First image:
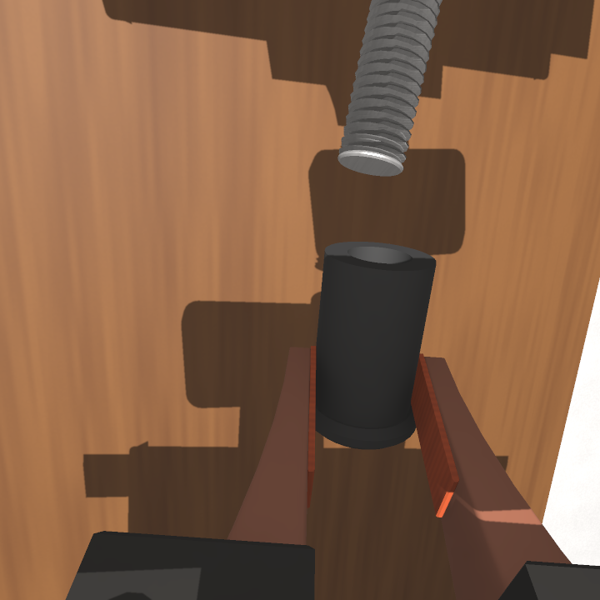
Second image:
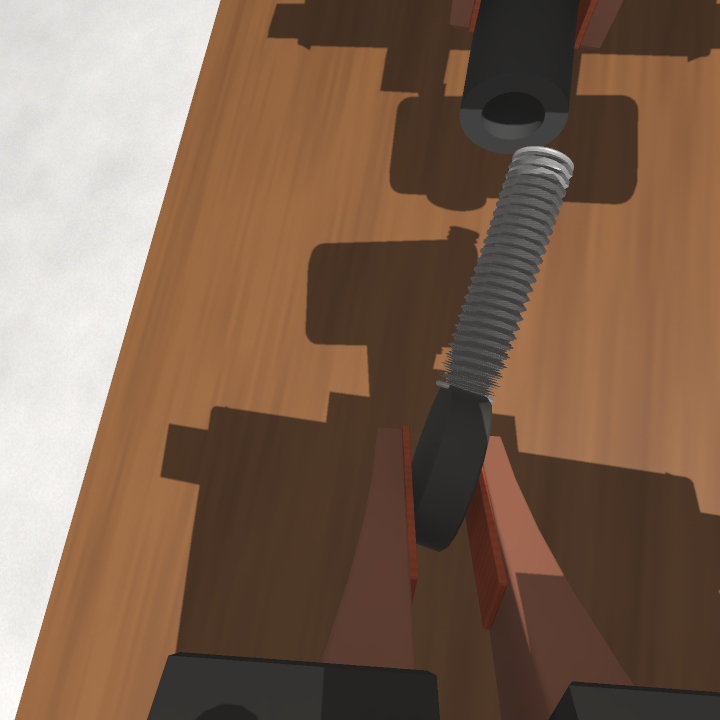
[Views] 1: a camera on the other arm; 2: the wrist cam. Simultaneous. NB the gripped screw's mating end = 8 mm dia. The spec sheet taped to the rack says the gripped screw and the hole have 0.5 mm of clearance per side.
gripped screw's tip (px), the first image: (369, 166)
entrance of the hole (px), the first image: (379, 254)
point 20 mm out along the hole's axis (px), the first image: (401, 95)
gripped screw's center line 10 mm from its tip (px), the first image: (388, 80)
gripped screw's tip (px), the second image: (543, 160)
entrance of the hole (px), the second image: (512, 117)
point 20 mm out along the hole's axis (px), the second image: (496, 235)
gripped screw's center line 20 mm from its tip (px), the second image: (493, 309)
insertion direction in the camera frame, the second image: [0.19, -0.93, 0.31]
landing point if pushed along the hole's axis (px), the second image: (551, 89)
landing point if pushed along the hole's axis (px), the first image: (358, 263)
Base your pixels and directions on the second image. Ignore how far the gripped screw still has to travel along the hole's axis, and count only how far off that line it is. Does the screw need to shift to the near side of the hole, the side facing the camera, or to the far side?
far
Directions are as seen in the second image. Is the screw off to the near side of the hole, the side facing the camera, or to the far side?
near
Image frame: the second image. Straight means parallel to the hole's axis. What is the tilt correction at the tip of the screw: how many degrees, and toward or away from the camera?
15° away from the camera
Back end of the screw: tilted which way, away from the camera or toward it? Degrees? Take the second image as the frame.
Away from the camera, 15°
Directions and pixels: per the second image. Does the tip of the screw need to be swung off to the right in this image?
No.
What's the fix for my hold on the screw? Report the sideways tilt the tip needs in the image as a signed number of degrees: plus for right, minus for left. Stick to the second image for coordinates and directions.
-12°
